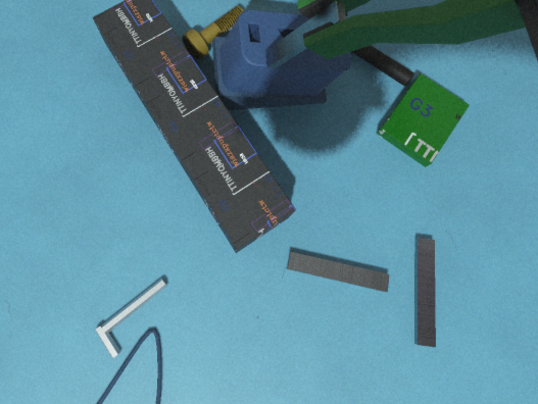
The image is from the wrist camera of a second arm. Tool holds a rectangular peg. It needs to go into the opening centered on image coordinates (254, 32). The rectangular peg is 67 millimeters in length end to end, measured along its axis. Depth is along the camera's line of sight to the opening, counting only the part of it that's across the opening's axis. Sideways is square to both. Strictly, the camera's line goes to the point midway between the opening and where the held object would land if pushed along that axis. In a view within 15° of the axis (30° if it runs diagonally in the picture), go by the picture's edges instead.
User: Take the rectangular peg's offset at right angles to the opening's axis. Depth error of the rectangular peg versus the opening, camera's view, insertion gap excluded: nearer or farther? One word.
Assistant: nearer
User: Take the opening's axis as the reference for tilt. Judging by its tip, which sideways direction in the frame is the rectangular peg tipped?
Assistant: Left
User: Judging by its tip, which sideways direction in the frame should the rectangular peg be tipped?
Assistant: Right
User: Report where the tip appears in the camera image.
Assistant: [269, 60]
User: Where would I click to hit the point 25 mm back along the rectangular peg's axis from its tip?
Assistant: [293, 44]
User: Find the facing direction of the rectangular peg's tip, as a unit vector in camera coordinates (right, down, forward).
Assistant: [-0.46, 0.27, 0.84]
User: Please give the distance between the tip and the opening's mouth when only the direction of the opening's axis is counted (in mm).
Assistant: 2.8
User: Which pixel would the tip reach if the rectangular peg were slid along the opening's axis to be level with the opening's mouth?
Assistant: [268, 62]
